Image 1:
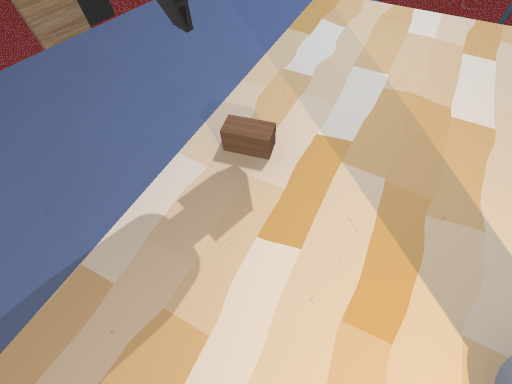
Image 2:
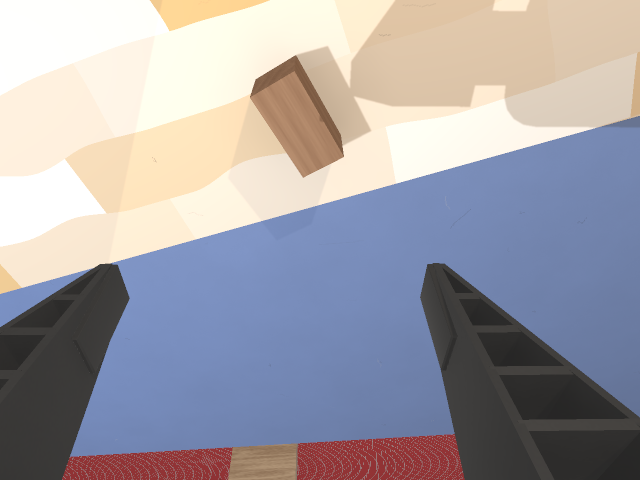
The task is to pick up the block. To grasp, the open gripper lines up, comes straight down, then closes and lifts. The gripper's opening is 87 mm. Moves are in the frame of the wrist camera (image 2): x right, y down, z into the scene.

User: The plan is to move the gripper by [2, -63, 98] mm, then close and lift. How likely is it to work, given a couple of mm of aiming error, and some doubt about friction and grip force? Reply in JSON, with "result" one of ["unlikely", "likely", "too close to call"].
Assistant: {"result": "likely"}
